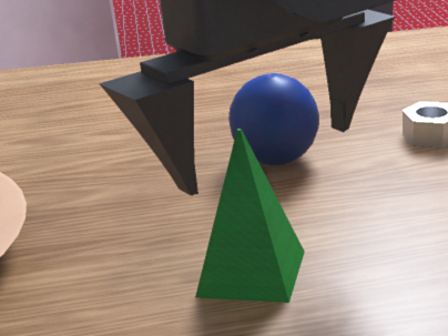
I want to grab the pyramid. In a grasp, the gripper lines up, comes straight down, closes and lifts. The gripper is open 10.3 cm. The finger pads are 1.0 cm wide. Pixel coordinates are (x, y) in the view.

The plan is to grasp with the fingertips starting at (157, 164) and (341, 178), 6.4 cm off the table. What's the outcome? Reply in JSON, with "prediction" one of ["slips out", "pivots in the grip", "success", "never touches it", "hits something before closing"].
{"prediction": "success"}
